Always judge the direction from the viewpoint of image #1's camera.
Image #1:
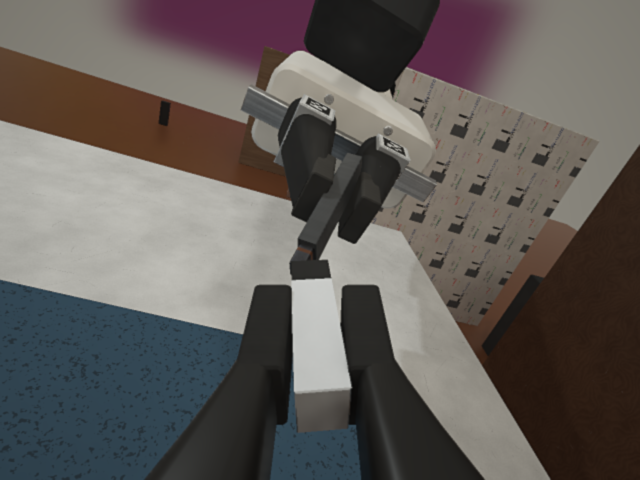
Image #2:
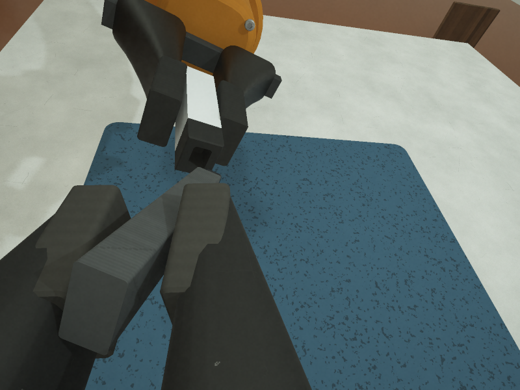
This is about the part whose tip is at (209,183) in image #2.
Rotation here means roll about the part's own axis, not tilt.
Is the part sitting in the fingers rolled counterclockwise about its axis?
yes

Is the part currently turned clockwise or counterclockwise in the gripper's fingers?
counterclockwise
